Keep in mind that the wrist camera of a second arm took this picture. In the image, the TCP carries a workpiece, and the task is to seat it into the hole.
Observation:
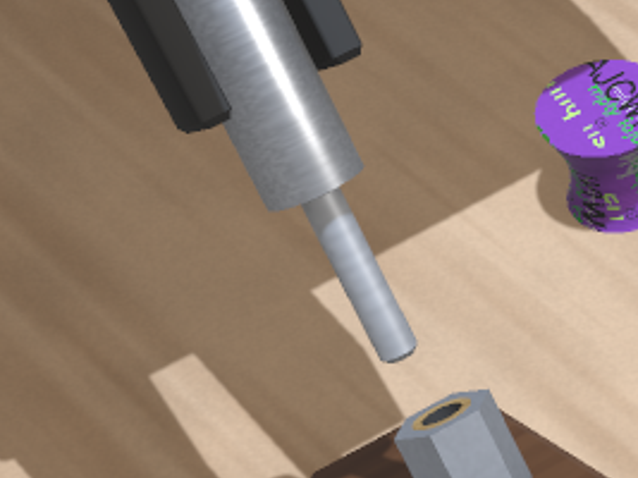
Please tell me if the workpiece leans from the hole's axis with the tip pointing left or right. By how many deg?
0.0 deg
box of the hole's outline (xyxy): [421, 402, 462, 425]
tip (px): [401, 356]
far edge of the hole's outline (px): [438, 408]

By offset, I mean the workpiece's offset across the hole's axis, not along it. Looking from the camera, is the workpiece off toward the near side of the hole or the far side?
Far side
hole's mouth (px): [441, 414]
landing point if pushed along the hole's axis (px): [430, 413]

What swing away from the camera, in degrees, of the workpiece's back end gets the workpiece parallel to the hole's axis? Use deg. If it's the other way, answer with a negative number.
0.0
